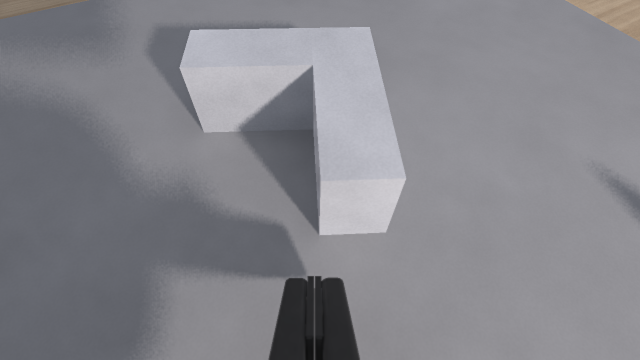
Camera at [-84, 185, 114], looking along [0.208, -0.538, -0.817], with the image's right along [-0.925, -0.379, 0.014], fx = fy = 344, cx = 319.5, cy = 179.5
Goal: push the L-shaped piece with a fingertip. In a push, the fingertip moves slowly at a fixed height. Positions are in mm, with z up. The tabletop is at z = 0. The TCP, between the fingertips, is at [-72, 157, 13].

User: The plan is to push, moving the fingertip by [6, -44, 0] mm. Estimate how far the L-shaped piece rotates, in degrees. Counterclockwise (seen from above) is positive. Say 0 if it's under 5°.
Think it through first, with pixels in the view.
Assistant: The push goes from [314, 292] to [347, 173].
In the view, it goes mostly up.
The center of mass is at [308, 107]. Projected to the push's height, it's at [308, 114].
The push's line passes right of the center of mass.
Pushing up, right of the center of mass, turns it counterclockwise.
Answer: 9

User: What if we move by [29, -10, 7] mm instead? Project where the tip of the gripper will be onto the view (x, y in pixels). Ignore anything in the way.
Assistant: [238, 219]
